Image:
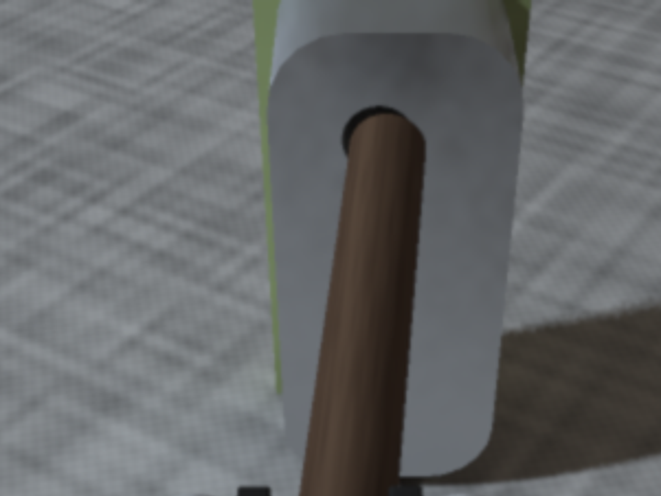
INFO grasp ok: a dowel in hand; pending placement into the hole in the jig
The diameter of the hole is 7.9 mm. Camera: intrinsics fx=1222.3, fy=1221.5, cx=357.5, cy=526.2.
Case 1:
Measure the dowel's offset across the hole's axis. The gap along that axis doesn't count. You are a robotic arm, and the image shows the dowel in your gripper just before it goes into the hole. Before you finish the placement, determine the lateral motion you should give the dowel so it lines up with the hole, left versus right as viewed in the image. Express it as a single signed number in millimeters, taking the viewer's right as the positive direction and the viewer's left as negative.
-1.0 mm

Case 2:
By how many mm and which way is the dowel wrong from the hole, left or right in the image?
1.0 mm right

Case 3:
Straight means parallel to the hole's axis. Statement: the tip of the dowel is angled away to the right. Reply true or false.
true

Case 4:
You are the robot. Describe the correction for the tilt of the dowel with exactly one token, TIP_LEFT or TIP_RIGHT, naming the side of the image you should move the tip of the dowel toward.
TIP_LEFT

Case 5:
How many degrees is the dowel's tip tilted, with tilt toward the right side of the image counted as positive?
5°

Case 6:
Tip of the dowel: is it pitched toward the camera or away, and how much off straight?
Toward, 7°

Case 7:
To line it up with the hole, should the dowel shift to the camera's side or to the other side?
the other side

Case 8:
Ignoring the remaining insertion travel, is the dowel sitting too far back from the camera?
No.
